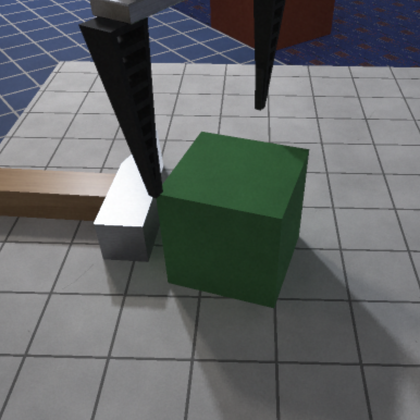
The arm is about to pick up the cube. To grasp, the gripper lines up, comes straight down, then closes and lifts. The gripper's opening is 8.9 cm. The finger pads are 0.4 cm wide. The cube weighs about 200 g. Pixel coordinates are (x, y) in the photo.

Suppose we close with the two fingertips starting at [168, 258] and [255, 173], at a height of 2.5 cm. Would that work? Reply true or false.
true
